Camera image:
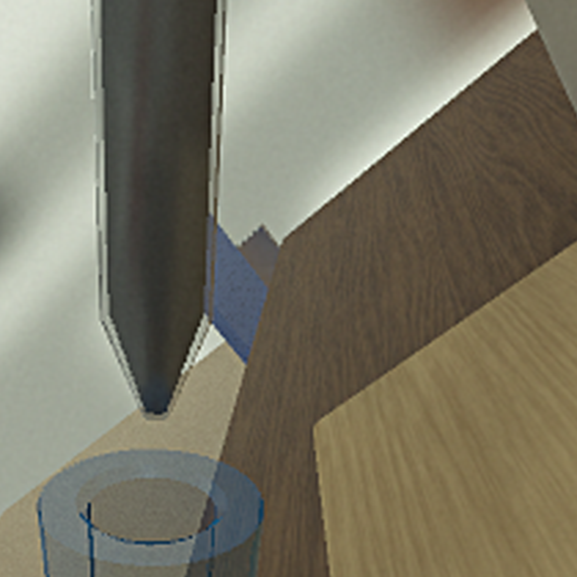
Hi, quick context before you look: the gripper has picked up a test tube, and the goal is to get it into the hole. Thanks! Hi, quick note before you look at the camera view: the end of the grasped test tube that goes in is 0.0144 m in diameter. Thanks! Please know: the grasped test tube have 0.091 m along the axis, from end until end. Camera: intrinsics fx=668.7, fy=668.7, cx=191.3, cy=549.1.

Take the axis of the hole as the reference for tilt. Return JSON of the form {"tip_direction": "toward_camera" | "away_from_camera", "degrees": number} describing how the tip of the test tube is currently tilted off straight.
{"tip_direction": "toward_camera", "degrees": 6}
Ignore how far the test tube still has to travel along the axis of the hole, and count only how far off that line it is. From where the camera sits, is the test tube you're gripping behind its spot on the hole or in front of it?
Behind
